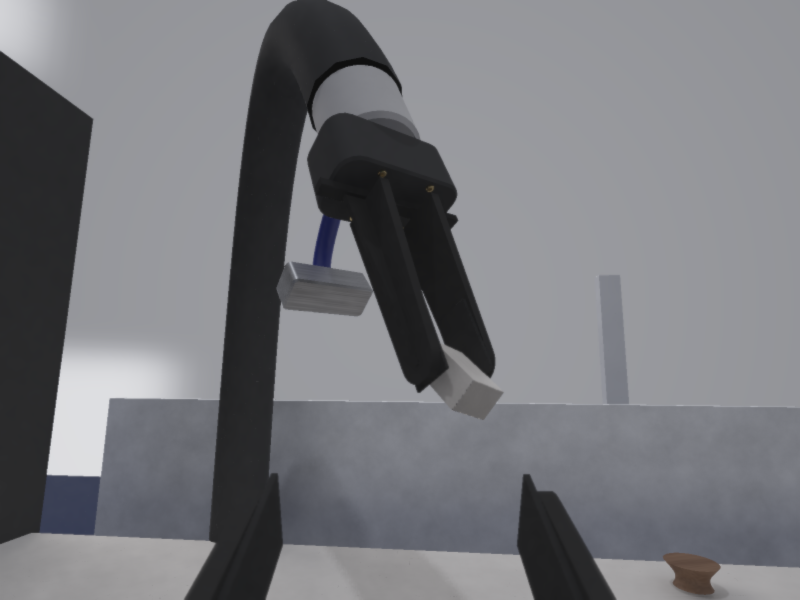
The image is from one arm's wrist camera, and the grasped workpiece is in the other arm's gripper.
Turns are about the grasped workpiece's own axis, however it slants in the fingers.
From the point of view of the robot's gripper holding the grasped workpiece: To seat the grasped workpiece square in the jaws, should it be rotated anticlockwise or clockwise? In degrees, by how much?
16.2 degrees clockwise
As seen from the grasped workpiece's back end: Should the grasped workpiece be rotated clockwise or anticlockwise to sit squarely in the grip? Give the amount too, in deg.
16.2 degrees clockwise
